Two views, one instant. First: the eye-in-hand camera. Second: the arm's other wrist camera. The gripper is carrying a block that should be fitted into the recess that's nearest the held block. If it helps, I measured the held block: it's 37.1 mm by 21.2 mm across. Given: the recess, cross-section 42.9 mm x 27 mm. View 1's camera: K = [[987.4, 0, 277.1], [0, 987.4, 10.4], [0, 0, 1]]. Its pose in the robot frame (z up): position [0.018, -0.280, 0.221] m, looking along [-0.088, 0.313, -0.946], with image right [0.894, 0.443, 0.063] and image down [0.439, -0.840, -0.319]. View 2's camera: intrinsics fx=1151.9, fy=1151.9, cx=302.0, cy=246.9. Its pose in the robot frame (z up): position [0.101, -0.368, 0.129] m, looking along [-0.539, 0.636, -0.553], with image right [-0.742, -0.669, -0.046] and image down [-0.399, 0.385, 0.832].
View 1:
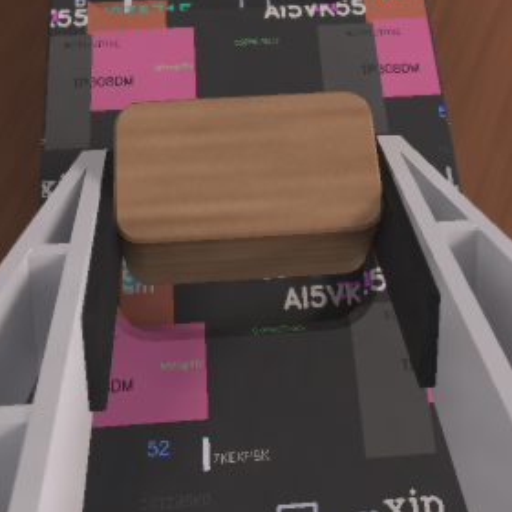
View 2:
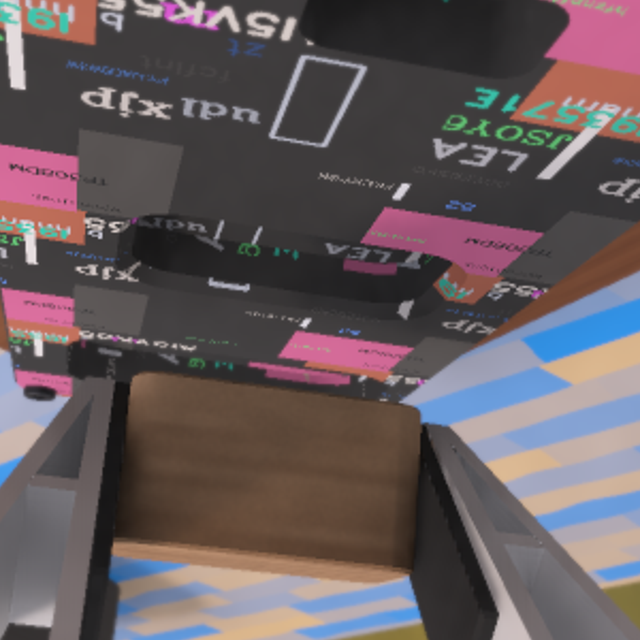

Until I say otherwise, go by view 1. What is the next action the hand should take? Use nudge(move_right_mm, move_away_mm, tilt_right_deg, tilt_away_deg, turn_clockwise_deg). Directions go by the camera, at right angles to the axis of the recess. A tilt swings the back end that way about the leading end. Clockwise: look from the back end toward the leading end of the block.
nudge(-0.6, 1.2, 0, 0, 0)
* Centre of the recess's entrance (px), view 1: (239, 245)
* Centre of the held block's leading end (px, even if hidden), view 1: (245, 213)
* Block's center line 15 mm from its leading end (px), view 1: (246, 177)
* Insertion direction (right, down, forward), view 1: [-0.05, 0.53, 0.85]
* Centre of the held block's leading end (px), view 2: (270, 404)
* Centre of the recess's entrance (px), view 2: (286, 272)
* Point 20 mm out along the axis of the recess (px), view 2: (271, 414)
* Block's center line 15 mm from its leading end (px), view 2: (259, 519)
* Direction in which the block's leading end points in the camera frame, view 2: [0.09, -0.93, 0.35]
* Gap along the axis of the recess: 19.0 mm
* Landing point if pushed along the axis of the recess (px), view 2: (285, 269)
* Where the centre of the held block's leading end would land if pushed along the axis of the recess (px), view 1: (242, 252)
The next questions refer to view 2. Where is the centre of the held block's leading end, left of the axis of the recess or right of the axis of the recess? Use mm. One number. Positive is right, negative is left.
-0.3
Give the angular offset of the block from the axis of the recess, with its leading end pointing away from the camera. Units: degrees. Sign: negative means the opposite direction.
0
